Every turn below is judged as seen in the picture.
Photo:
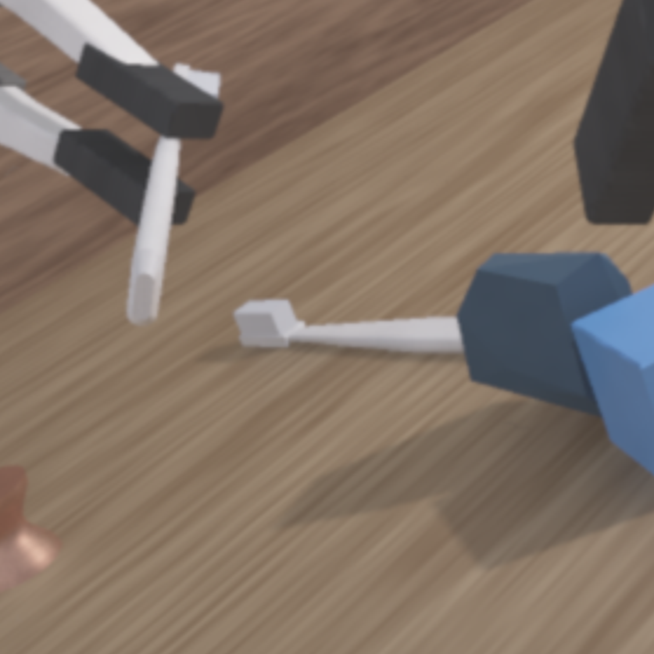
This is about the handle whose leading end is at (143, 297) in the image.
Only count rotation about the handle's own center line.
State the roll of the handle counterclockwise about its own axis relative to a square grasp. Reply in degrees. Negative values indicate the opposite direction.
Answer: 10
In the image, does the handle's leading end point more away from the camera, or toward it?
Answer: Toward
